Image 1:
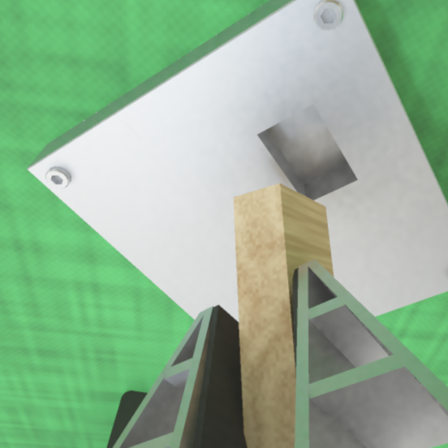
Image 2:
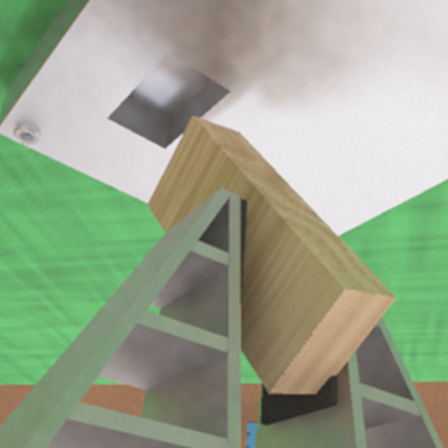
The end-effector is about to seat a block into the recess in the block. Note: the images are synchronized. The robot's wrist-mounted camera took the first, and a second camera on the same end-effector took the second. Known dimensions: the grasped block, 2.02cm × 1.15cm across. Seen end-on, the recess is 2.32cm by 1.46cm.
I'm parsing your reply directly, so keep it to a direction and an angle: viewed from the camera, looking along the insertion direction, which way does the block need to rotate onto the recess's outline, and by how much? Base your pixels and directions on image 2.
clockwise 3°

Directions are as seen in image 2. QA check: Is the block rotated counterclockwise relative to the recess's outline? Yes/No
Yes

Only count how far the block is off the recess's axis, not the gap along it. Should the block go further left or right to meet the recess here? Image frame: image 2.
left

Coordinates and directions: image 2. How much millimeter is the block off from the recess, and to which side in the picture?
7 mm to the right

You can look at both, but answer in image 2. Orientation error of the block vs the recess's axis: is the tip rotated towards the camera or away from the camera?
away

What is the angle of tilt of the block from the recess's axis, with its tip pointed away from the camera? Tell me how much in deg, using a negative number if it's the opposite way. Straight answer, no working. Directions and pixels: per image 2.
+22

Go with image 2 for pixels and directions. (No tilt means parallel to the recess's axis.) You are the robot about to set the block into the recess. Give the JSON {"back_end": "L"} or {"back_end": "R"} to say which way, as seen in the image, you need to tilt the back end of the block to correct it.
{"back_end": "L"}

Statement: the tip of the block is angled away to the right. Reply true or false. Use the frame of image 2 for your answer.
false

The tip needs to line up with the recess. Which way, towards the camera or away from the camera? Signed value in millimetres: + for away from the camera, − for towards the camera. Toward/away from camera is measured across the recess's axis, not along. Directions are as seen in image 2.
-4
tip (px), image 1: (281, 201)
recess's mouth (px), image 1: (309, 158)
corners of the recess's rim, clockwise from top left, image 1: (256, 134), (313, 103), (358, 179), (305, 204)
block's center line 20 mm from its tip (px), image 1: (289, 293)
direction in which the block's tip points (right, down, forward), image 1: [-0.07, -0.95, 0.32]
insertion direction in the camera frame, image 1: [0.00, -0.61, 0.79]
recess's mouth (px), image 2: (166, 105)
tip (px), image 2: (192, 168)
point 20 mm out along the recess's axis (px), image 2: (154, 186)
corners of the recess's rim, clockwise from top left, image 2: (168, 52), (231, 91), (165, 149), (106, 118)
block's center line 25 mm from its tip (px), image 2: (251, 243)
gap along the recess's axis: 12 mm
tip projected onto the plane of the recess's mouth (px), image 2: (197, 122)
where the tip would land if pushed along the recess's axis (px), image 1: (281, 172)

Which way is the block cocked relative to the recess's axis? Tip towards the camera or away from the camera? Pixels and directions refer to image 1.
towards
